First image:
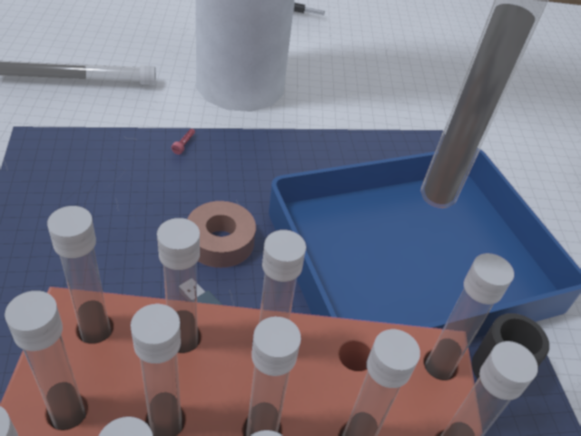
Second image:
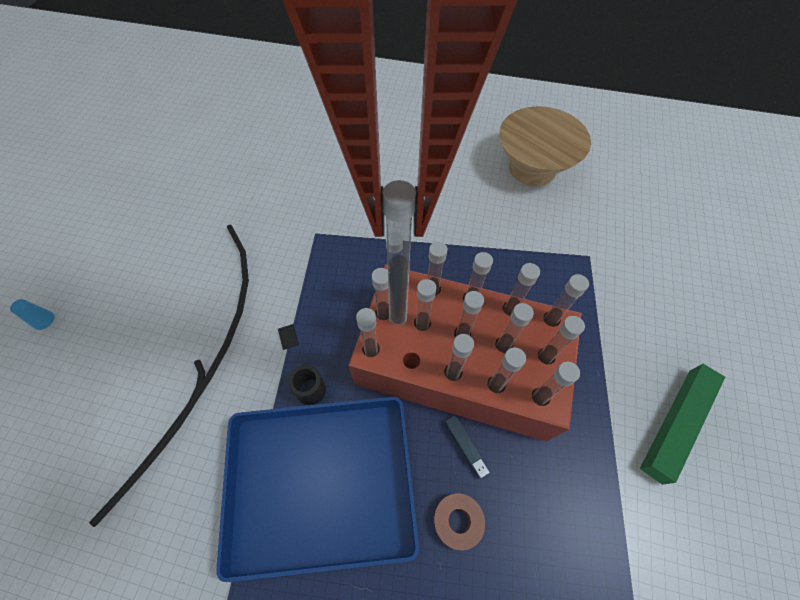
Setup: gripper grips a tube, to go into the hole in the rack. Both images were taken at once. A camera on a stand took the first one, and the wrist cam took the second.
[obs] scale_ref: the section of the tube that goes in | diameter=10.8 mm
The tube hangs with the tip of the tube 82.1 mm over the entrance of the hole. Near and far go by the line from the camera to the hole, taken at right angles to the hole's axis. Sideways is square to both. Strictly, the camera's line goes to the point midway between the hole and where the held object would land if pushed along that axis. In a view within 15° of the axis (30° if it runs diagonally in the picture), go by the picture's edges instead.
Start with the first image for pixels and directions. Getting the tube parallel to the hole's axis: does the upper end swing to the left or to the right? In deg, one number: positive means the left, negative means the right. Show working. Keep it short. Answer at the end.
Leading end at [437, 196]
50 mm back along its center line: [500, 48]
If it were straight, that would be at [497, 44]
The difference has a component of 4.2 px to the right
At about 4.37 px/mm, that's 4.2 / 4.37 = 1.0 mm
Its upper end leans asin(1.0 / 50) = 1° that way, so its leading end points to the left
=> 1
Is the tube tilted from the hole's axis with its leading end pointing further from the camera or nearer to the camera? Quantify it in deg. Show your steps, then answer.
Leading end at [437, 196]
50 mm back along its center line: [500, 48]
If it were straight, that would be at [497, 44]
The difference has a component of 3.4 px nearer to the camera
At about 2.02 px/mm, that's 3.4 / 2.02 = 1.7 mm
Its upper end leans asin(1.7 / 50) = 2° that way, so its leading end points further from the camera
=> Further, 2 degrees
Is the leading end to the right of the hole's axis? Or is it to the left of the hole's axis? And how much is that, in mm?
Right, 7.0 mm
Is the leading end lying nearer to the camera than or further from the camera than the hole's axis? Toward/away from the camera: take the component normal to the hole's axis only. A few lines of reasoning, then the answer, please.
The first image: leading end at [437, 196], hole at [356, 355]
The second image: leading end at [398, 318], hole at [411, 360]
Let g be the gap along the axis, d the offset away from the first image's camera, and s the offset to the right in the first image
s ≈ 7.0 mm
In the first image it looks 51.7 mm out along the axis: 0.55 g + 0.84 d - 0.02 s = 51.7
In the second image it looks 24.2 mm out along the axis: 0.34 g - 0.82 d + 0.47 s = 24.2
Solving: g = 81.6 mm, d = 8.3 mm
=> Further
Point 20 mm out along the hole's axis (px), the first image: [366, 326]
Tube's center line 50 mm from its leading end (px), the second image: [398, 272]
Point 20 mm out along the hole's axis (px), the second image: [412, 351]
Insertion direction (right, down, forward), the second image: [0.02, 0.47, 0.88]
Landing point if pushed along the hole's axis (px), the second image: [398, 363]
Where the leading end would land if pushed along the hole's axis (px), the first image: [379, 345]
